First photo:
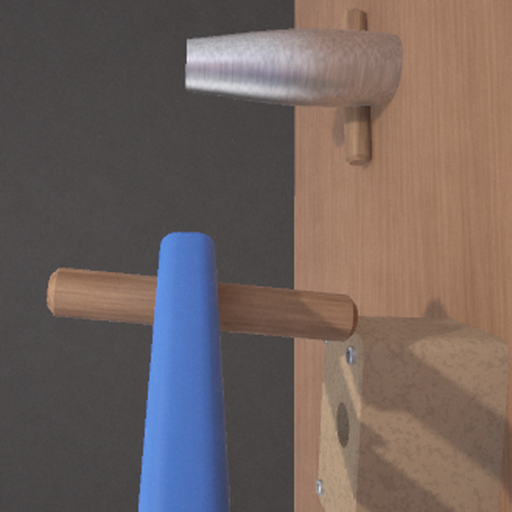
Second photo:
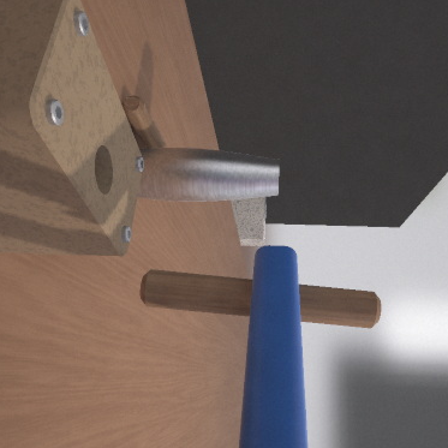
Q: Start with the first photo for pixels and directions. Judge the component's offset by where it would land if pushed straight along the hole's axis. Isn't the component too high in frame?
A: Yes
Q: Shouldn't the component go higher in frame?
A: No
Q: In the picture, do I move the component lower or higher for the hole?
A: Move it lower in the picture.
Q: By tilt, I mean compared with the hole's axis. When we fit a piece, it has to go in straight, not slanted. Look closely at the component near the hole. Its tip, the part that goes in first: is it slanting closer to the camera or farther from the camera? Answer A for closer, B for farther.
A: B
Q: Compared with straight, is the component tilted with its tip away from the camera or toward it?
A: It's tilted with its tip away from the camera.
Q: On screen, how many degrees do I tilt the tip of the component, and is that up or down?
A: 4°, up
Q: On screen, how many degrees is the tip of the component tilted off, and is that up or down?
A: 4°, down
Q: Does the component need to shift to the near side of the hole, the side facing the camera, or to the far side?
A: far
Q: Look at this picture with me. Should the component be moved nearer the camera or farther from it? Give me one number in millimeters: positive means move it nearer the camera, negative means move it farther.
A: -24.6 mm
